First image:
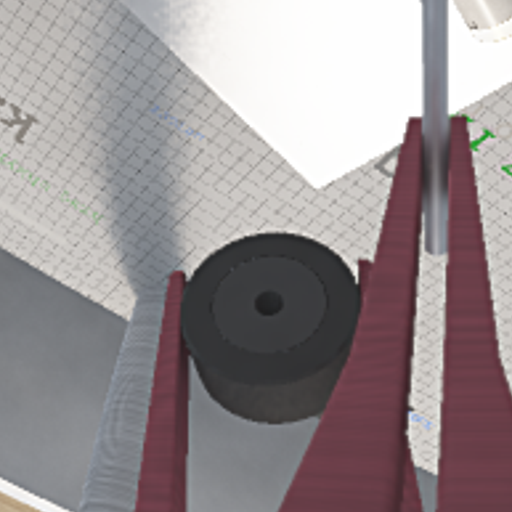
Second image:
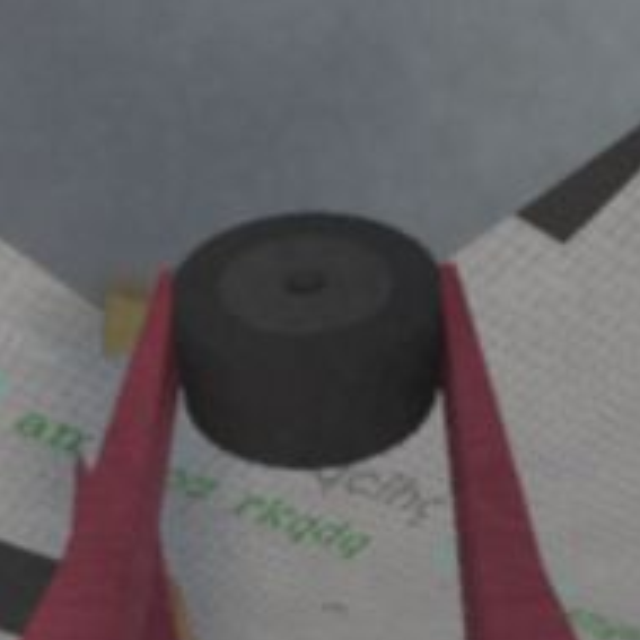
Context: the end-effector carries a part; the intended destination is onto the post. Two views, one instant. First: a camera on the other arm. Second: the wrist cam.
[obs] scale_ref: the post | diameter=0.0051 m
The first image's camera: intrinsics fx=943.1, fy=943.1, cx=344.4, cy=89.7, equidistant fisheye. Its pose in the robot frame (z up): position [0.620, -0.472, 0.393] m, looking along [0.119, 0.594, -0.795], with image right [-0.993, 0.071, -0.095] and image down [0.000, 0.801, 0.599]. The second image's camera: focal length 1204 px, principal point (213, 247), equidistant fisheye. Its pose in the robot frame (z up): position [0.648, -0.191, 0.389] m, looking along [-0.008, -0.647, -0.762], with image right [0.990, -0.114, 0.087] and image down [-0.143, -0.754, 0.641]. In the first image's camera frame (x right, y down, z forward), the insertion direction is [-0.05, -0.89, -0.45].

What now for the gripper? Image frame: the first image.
Swing the part's tail end 18° towards the camera, pivoting on its leading end. Shift the part 34.6 mm right and 2.6 mm towards the camera. Then push it straight on.
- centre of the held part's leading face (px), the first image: (269, 303)
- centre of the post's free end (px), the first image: (436, 251)
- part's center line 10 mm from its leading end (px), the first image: (274, 327)
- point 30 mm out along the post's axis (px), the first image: (436, 361)
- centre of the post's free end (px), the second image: (96, 449)
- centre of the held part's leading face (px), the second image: (311, 387)
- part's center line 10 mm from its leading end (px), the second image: (308, 333)
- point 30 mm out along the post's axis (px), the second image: (58, 341)
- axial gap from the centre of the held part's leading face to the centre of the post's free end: 12.7 mm
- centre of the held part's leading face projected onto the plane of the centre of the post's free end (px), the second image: (313, 430)
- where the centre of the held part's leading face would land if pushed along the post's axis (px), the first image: (262, 254)
